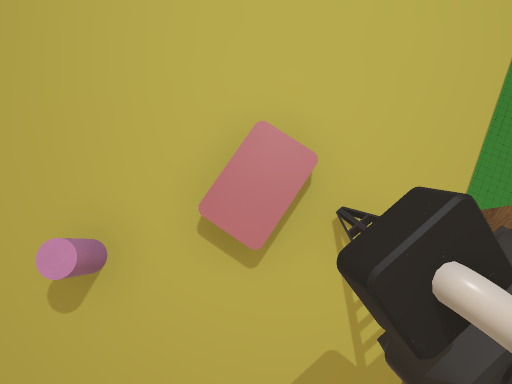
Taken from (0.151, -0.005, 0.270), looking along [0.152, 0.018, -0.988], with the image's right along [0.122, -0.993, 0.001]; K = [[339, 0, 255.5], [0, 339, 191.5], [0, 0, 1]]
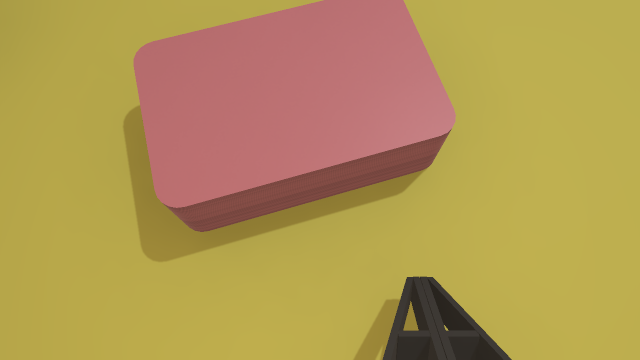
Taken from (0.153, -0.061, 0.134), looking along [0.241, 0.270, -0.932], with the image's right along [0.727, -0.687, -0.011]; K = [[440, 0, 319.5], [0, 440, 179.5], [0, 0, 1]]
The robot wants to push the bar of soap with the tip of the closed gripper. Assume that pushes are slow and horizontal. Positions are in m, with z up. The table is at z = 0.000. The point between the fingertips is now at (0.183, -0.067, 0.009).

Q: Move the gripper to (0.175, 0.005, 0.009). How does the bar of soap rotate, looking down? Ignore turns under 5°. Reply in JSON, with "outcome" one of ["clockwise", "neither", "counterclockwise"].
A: {"outcome": "clockwise"}

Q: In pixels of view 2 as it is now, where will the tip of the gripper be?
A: (230, 138)

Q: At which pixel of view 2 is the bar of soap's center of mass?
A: (292, 108)

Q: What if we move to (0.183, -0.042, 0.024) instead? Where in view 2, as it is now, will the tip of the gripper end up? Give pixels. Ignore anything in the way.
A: (358, 210)

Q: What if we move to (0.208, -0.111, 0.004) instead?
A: (594, 346)

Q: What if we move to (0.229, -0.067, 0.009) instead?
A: (520, 182)
